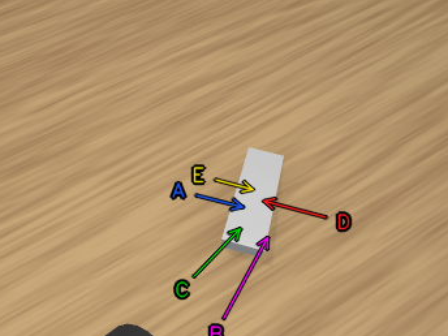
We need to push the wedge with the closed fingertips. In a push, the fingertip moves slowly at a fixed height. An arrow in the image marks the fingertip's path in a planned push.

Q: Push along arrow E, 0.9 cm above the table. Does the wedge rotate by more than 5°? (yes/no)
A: yes
